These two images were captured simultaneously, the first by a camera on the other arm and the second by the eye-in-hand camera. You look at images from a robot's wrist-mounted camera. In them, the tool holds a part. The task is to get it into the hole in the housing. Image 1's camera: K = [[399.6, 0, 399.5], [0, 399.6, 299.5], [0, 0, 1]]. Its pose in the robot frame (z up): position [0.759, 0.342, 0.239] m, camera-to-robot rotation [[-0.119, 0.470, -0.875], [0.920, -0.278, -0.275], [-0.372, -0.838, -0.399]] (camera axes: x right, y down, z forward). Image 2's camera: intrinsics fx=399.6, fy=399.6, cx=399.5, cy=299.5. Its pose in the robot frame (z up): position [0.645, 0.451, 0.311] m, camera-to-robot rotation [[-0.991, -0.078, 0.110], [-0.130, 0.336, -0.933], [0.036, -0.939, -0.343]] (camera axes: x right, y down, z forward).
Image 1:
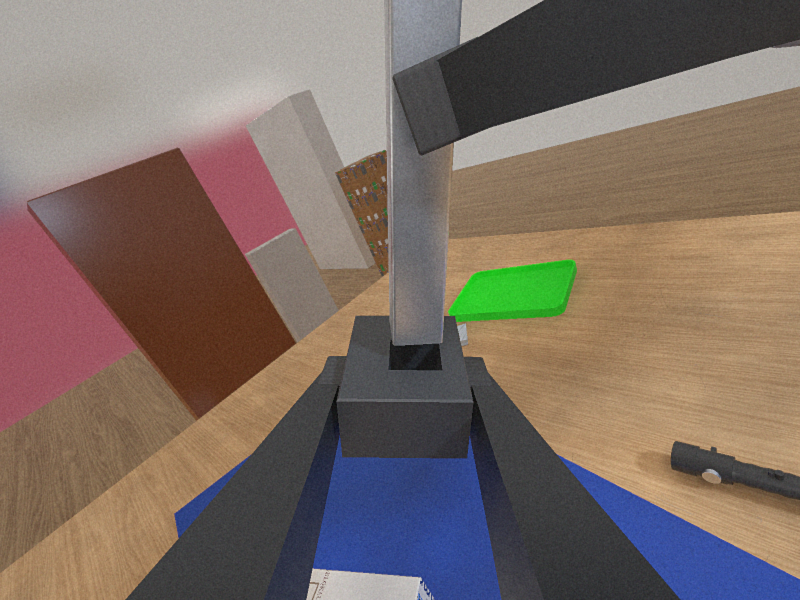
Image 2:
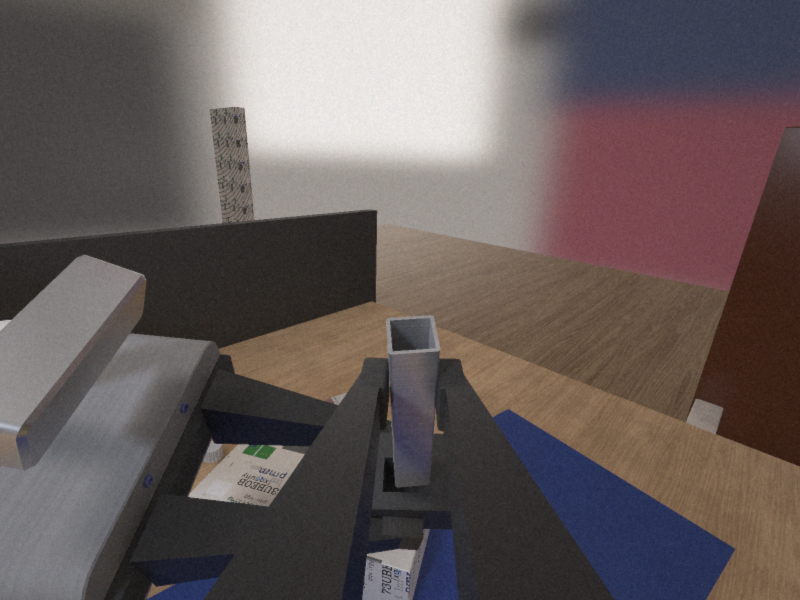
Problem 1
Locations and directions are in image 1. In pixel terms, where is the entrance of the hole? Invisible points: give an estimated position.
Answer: (414, 354)
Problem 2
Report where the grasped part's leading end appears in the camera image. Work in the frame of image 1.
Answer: (415, 330)
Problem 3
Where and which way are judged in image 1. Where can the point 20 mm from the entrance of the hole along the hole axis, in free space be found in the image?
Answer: (416, 296)
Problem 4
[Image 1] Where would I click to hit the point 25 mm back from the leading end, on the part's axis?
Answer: (416, 256)
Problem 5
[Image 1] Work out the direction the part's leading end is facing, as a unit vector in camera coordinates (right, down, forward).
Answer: [0.00, 0.88, 0.47]
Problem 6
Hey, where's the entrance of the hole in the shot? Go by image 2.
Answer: (400, 474)
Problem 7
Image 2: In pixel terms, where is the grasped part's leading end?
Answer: (411, 469)
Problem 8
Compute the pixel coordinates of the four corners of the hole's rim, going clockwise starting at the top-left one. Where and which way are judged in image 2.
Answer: (384, 457), (418, 458), (418, 492), (382, 491)
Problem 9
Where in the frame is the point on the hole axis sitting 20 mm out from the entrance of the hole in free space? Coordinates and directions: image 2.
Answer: (400, 452)
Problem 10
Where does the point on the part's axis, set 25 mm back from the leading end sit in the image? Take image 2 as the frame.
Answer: (411, 440)
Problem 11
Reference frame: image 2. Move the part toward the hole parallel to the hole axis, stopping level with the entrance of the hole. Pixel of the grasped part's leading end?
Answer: (411, 474)
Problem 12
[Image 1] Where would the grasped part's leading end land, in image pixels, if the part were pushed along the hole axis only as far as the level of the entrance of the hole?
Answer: (414, 345)
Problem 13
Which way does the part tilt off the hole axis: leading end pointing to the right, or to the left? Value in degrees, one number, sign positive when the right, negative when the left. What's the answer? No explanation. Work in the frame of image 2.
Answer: 0
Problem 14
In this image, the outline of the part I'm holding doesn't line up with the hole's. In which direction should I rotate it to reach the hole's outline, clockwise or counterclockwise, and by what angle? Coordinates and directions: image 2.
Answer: Clockwise, 6°.
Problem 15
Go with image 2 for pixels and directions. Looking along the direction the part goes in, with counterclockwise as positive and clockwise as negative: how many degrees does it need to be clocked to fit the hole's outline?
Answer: -6°
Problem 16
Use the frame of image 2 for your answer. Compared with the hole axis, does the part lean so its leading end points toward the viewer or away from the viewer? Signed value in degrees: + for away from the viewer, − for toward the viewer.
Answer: 0
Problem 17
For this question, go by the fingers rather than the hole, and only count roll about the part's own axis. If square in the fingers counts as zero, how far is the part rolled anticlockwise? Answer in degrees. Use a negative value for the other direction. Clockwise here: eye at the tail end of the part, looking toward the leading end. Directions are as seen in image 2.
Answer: 6
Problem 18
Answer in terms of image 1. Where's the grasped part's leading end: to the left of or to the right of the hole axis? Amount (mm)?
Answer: 0.1 mm left
